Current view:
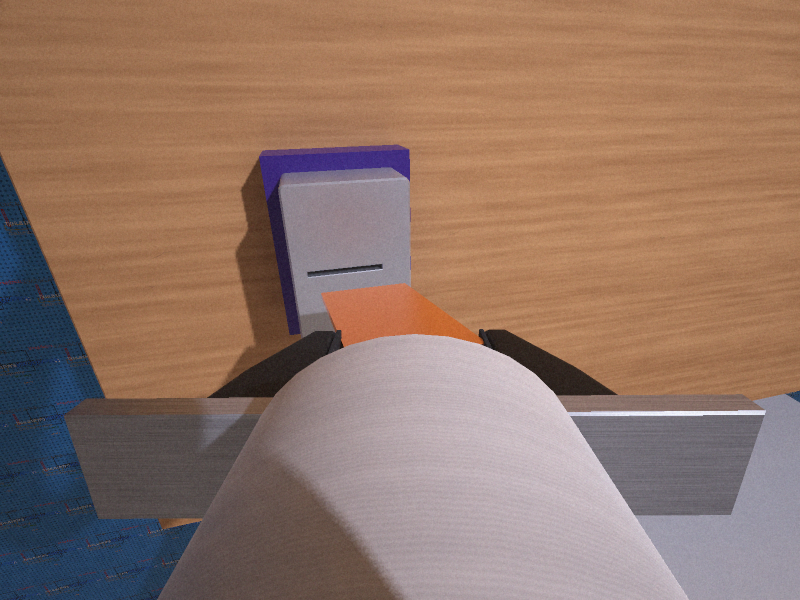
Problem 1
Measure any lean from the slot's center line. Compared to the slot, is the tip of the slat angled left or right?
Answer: Left.
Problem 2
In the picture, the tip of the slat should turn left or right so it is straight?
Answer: right
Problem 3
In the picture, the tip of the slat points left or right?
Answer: left
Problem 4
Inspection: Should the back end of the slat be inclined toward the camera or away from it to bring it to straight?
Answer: The back end should be inclined 9.7° away from the camera.
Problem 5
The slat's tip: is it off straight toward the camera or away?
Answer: Away, by 9.7°.
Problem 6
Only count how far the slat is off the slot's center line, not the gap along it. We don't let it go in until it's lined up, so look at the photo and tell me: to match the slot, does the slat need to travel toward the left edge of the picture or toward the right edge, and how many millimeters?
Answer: Toward the left edge, 6 mm
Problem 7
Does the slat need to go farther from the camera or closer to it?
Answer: Farther from the camera, by 1 mm.
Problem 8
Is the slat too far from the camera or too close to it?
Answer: Too close to the camera, by 1 mm.
